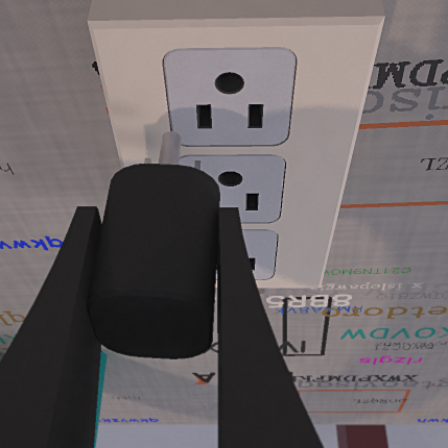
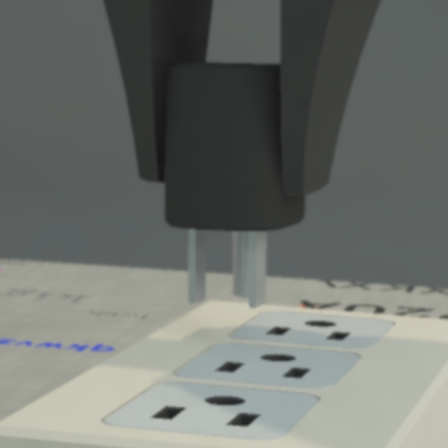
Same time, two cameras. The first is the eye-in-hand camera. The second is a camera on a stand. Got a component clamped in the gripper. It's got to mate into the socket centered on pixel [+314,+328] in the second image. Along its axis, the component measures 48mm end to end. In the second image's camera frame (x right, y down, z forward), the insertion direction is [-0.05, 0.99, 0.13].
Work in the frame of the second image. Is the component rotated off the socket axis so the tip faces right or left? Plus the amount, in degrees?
right, 1°
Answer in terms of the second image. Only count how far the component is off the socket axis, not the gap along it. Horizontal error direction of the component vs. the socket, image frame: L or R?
L
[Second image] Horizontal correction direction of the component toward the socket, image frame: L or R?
R
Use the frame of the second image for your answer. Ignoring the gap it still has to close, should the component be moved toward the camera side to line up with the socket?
No
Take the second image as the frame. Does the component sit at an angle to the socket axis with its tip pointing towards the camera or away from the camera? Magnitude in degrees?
towards, 2°
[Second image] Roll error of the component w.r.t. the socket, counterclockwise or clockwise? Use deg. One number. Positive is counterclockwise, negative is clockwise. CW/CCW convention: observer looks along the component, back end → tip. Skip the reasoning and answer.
-2
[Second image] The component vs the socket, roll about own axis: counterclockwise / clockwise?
clockwise
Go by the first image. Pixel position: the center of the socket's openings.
[229, 101]
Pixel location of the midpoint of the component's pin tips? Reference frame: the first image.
[172, 153]
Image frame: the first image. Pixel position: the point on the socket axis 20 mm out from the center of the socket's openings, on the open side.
[229, 165]
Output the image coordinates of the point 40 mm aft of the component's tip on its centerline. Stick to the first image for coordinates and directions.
[155, 294]
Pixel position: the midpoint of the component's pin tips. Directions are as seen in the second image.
[234, 300]
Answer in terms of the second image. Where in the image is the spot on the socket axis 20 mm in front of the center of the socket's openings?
[318, 234]
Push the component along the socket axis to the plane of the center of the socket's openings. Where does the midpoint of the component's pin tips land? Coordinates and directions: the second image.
[233, 333]
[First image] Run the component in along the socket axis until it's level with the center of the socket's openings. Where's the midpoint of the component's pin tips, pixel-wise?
[174, 133]
